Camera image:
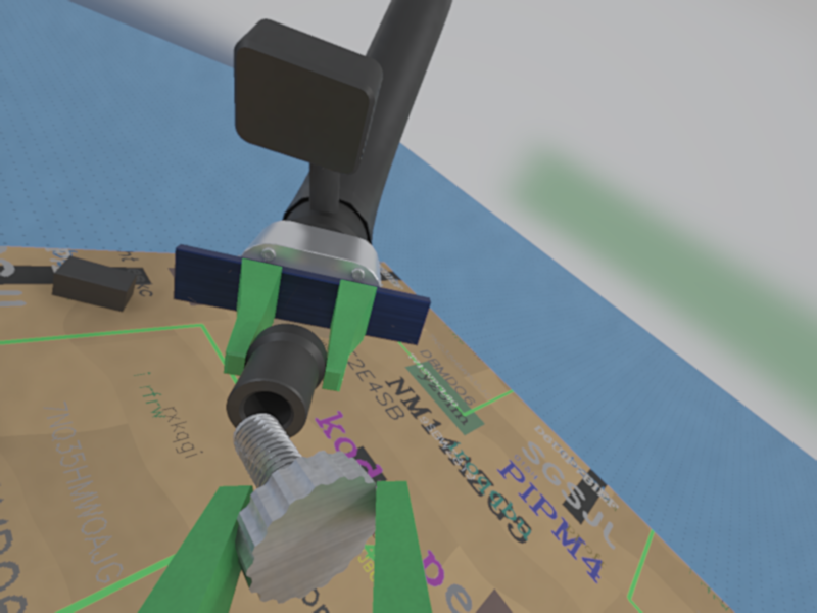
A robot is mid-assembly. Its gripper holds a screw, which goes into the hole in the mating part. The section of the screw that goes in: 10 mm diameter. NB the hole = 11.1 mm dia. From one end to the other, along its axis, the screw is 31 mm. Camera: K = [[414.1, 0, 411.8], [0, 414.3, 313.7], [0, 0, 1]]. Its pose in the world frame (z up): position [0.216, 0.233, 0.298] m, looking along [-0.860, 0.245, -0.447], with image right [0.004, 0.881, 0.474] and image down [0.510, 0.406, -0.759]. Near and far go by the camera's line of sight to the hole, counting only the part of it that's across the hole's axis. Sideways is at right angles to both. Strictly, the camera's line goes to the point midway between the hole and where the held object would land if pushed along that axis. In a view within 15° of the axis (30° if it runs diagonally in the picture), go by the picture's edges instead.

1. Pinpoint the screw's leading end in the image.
[255, 432]
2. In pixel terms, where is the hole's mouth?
[266, 412]
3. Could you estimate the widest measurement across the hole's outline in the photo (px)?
48
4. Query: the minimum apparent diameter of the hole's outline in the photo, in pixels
37
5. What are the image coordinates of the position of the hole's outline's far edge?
[259, 429]
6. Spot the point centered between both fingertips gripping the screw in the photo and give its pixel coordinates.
[316, 495]
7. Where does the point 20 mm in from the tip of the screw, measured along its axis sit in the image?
[293, 493]
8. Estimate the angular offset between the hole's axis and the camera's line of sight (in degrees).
41.1
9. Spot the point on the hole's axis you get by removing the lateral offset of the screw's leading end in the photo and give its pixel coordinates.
[256, 437]
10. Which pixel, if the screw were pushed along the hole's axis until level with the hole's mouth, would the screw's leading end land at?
[265, 407]
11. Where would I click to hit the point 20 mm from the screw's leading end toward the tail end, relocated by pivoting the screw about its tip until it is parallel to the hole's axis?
[221, 511]
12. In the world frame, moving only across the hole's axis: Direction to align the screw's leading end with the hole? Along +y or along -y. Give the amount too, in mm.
0.7 mm +y
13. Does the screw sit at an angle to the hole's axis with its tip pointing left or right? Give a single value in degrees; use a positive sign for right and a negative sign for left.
-31.5
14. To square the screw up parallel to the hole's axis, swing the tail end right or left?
Left
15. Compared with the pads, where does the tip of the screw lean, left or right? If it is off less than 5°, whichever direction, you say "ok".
Left
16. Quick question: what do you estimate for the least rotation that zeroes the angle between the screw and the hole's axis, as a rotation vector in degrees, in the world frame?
[3, 15, -31]
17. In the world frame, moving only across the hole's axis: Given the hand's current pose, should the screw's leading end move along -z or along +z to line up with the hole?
-z
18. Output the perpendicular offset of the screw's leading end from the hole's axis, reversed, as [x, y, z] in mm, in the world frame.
[0.1, 0.7, -1.3]
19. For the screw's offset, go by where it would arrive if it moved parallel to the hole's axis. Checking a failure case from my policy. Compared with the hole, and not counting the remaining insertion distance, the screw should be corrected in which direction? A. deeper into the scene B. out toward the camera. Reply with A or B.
A
